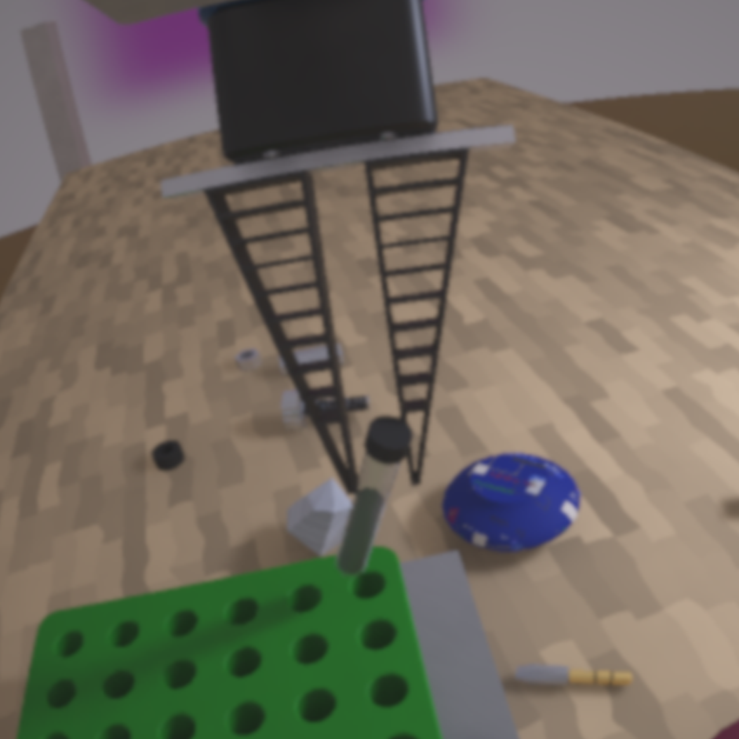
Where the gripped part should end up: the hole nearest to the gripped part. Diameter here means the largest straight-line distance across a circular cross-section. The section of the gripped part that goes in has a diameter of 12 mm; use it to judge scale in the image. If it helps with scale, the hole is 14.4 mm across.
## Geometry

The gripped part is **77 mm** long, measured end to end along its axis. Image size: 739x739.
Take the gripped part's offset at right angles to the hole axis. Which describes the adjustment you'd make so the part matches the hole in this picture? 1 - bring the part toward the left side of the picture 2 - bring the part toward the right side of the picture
2

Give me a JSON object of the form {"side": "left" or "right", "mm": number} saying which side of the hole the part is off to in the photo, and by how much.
{"side": "left", "mm": 4.8}

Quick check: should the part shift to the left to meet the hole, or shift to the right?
It should shift to the right.

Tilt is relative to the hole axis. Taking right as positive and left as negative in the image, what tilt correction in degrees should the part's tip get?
18°

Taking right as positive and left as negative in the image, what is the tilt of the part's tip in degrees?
-18°

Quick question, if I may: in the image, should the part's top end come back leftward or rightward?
It should come back 18° leftward.

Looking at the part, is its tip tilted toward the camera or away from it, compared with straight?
away

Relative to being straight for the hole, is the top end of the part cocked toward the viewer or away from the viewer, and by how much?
Toward the viewer, 15°
